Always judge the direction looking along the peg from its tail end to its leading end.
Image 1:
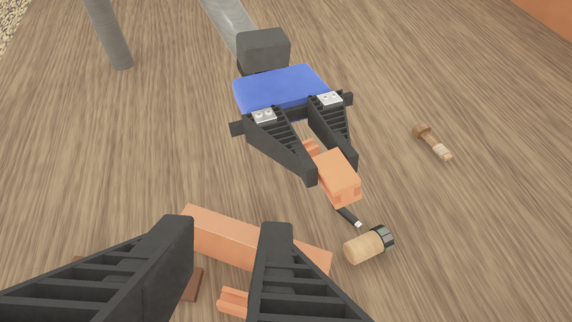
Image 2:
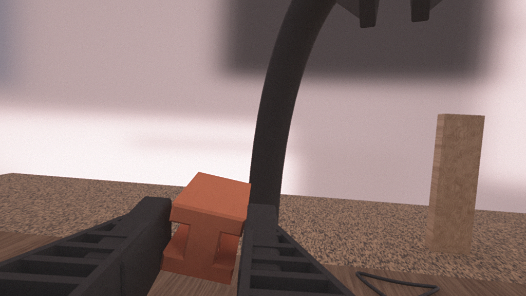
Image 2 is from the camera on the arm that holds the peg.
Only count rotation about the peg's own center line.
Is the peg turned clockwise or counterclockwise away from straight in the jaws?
clockwise
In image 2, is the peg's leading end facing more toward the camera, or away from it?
away
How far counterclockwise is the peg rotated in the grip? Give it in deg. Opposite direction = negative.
-9
